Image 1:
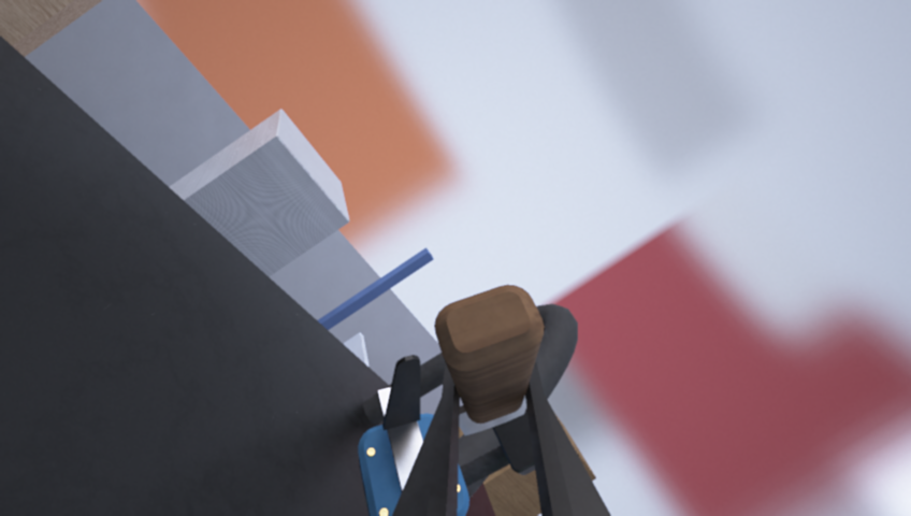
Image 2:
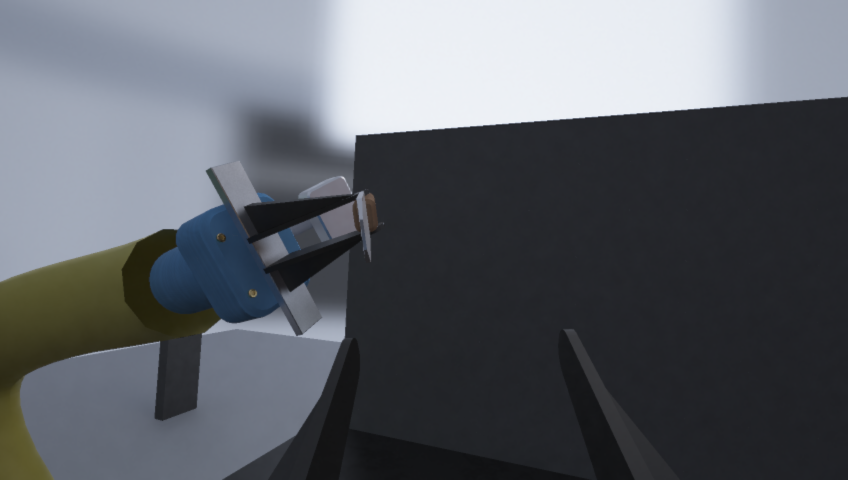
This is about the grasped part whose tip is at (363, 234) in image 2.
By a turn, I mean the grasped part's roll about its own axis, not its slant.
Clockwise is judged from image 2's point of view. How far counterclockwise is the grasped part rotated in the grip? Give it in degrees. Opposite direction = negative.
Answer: -17

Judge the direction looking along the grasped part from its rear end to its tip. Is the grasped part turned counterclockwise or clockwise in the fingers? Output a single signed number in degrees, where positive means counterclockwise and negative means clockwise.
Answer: 17

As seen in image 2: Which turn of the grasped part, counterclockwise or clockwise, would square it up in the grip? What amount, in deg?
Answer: counterclockwise, 17 degrees
